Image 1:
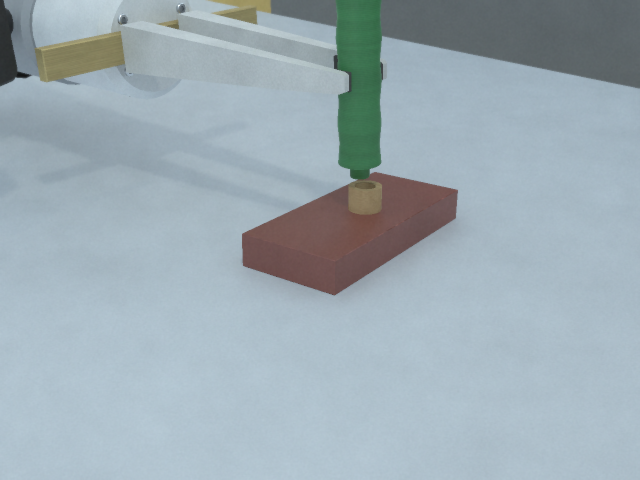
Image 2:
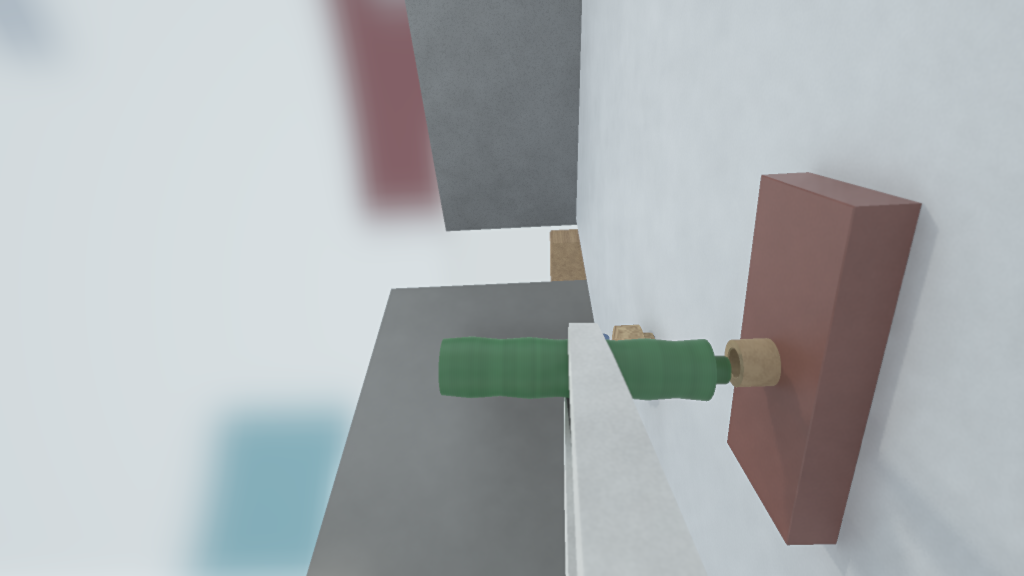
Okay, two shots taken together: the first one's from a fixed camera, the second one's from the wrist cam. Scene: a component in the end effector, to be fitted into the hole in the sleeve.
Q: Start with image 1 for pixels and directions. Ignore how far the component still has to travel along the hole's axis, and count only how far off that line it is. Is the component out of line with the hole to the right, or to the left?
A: left
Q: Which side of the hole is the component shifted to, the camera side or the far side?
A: The far side, 2 mm.
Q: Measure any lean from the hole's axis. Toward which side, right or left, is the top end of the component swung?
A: left
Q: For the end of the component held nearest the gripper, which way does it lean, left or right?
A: left
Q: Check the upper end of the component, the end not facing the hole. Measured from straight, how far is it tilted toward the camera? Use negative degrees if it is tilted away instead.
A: 3°
